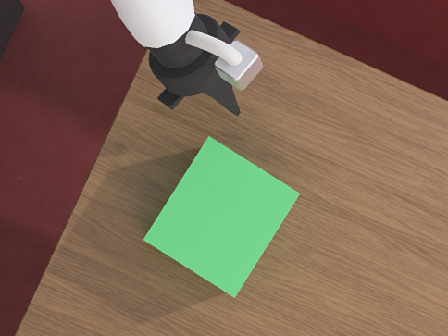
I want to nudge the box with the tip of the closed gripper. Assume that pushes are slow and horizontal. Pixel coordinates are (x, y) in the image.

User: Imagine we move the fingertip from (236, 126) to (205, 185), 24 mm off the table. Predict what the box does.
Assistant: It slides, and turns counterclockwise by about 20° (seen from above).
